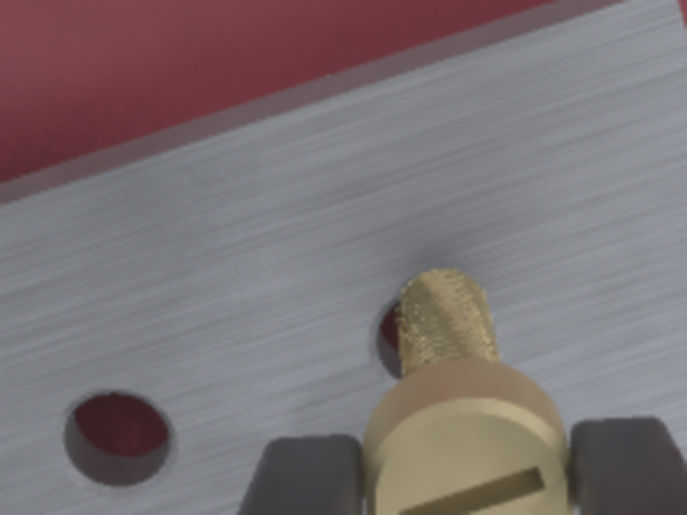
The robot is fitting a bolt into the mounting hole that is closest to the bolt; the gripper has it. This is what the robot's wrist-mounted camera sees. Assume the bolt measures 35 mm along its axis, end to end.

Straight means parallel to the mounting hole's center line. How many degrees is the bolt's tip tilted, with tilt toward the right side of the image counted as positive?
-2°
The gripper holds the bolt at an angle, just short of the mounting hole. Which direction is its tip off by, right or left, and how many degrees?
Left, 2 degrees
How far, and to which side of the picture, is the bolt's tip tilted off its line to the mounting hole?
2° to the left
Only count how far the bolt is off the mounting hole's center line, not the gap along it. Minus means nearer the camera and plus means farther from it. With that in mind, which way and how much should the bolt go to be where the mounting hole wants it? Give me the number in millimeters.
+4.1 mm
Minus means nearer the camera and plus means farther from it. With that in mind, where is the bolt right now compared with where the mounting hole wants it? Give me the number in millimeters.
-4.1 mm
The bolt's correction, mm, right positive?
-1.2 mm
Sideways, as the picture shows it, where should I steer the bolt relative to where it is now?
Further left
